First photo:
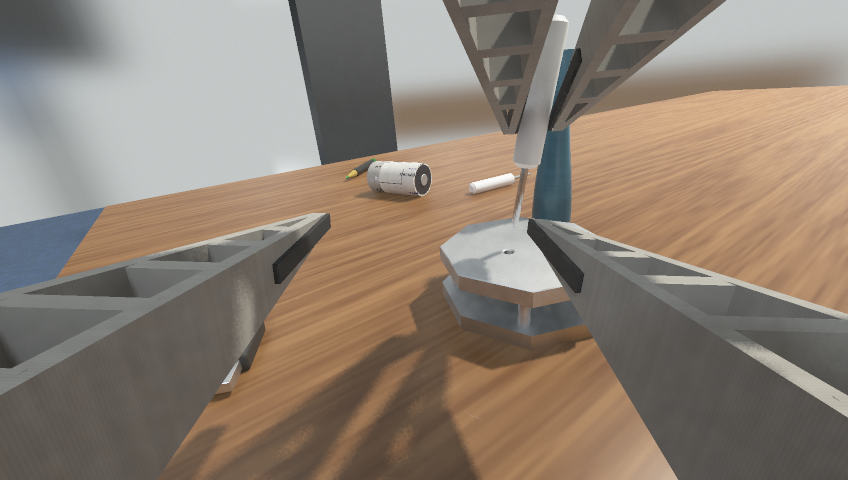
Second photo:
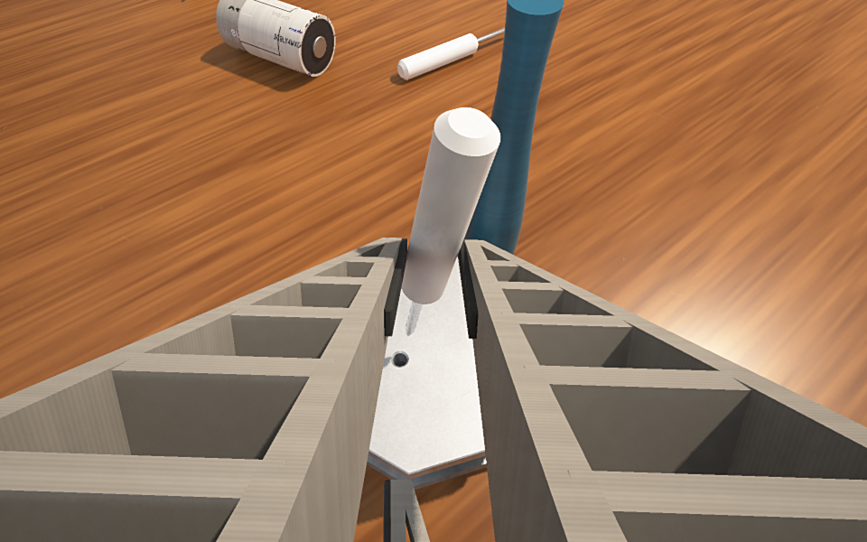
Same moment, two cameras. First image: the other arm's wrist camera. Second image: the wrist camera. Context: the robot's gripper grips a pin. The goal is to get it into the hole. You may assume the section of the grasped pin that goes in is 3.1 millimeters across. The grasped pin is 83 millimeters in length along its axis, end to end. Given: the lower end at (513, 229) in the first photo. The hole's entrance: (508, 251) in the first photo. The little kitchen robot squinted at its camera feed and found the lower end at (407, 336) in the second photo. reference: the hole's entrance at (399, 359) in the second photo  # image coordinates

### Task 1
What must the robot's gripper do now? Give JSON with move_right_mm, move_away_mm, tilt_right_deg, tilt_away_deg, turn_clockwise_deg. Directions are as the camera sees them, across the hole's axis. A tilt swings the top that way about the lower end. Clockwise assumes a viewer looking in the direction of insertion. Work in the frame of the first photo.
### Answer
{"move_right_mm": -2.0, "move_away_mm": -4.2, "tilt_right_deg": -9, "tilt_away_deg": 0, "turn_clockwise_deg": 0}
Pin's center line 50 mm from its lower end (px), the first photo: (535, 114)
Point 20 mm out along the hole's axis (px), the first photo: (509, 210)
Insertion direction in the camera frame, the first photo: [0.08, 0.91, 0.40]
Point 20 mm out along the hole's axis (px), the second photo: (397, 331)
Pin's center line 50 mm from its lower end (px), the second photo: (435, 241)
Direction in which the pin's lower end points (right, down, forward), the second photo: [-0.16, 0.53, 0.83]
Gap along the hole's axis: 9.2 mm
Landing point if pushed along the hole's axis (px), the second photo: (408, 348)
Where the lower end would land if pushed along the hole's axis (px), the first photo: (513, 247)
